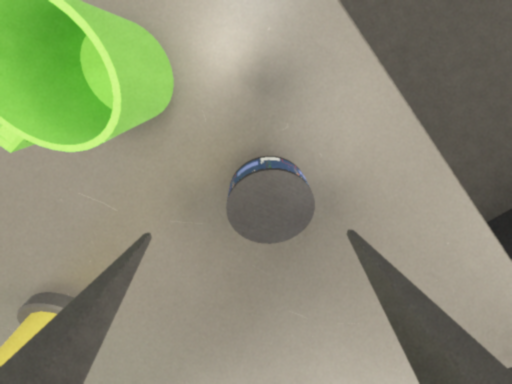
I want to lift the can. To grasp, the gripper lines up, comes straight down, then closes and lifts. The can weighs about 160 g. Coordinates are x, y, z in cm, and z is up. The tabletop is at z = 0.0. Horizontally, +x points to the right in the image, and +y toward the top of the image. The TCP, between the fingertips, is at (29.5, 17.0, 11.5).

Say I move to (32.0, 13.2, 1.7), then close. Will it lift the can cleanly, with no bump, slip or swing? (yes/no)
yes

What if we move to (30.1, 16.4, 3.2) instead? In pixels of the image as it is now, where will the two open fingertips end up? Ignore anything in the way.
(196, 176) and (314, 175)

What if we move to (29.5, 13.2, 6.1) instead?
(187, 226) and (312, 224)

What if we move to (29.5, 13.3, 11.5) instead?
(165, 281) and (334, 277)

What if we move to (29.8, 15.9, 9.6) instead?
(171, 228) and (334, 225)

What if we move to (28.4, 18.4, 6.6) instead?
(158, 172) and (308, 171)

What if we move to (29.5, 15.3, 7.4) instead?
(178, 214) and (320, 212)
